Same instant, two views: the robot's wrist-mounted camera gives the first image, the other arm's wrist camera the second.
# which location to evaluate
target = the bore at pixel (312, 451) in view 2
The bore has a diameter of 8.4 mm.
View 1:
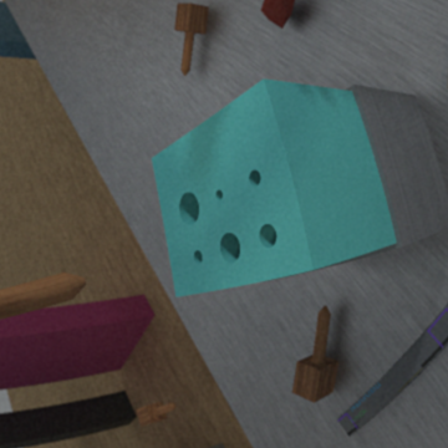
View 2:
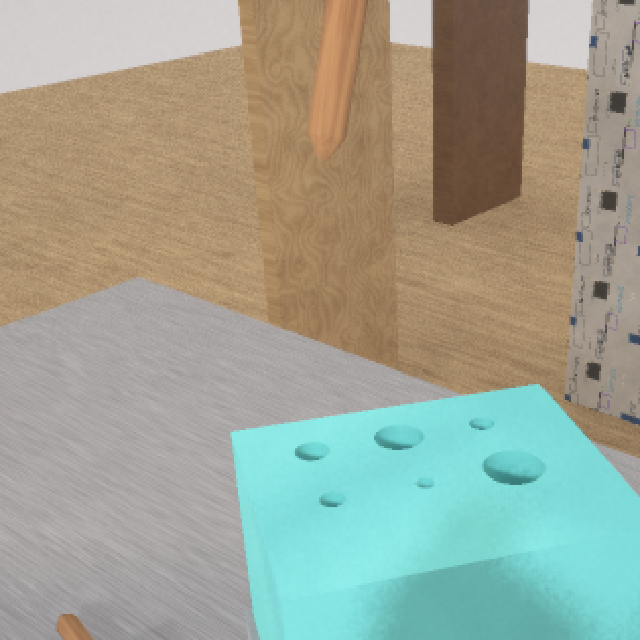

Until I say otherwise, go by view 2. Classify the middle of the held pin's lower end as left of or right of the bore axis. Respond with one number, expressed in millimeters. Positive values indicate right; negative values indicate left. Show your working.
Tip at (322, 159), bore at (312, 451)
Gap along the axis ≈ 66.0 mm
Pushed straight in, it lands at (339, 435)
Its miss has a component of 28.8 px right
Scale that way ≈ 4.25 px/mm
Offset = 28.8 / 4.25 = 6.8 mm
So: 6.8
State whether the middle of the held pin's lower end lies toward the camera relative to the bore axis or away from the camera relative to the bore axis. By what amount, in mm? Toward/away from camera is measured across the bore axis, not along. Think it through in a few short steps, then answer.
View 2: tip at (322, 159), bore at (312, 451)
View 1: tip at (84, 281), bore at (267, 235)
Let g be the gap along the axis, d the offset away from view 2's camera, and s the offset to the right in view 2
s ≈ 6.8 mm
In view 2 it looks 59.8 mm out along the axis: 0.86 g + 0.52 d - 0.01 s = 59.8
In view 1 it looks 5.9 mm across the axis (down is positive): 1.0 d - 0.09 s = 5.9
Solving: g = 65.7 mm, d = 6.5 mm
So: 6.5 mm away
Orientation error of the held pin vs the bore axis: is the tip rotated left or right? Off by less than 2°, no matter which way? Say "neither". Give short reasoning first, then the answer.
Tip at (322, 159)
30 mm back along its center line: (346, 4)
If it were straight, that would be at (313, 1)
The difference has a component of 33.8 px right
At about 5.2 px/mm, that's 33.8 / 5.2 = 6.5 mm
Its tail end leans asin(6.5 / 30) = 13° that way, so its tip points left
So: left
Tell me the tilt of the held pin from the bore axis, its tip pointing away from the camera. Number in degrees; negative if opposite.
-12
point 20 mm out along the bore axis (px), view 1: (224, 243)
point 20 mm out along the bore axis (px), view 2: (306, 375)
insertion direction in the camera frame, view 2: [0.01, 0.85, 0.53]
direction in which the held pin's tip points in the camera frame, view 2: [-0.18, 0.93, 0.31]
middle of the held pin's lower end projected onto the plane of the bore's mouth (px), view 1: (255, 254)
